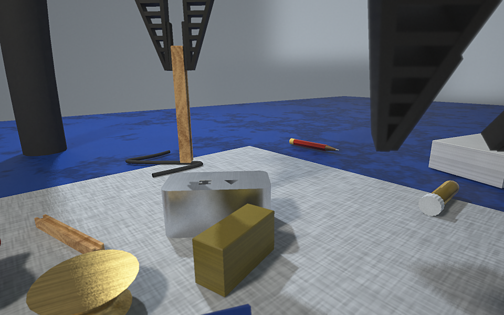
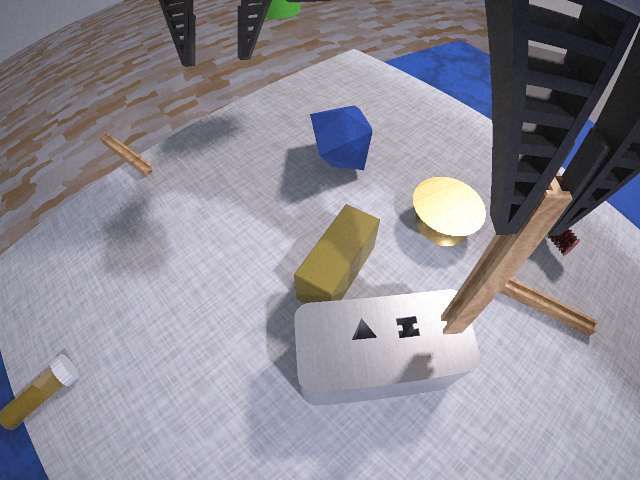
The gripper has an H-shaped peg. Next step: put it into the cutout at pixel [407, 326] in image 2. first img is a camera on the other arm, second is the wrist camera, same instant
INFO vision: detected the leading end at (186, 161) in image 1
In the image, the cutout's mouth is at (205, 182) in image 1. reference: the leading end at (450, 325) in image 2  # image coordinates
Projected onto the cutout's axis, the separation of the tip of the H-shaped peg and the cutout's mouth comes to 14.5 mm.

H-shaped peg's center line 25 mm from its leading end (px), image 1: (184, 129)
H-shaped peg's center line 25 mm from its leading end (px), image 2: (472, 298)
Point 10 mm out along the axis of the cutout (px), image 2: (413, 318)
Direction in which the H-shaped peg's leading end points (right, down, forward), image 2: [0.00, 0.57, 0.82]
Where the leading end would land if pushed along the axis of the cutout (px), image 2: (440, 337)
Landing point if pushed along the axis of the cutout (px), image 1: (188, 179)
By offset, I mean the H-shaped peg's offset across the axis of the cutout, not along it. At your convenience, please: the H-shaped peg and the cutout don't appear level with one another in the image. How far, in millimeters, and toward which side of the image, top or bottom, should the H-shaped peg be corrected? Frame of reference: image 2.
Toward the top, 5.7 mm
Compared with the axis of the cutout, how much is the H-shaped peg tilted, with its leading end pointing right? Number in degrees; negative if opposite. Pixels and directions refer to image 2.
0
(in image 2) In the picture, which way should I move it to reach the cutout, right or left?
left
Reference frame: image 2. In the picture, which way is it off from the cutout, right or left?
right
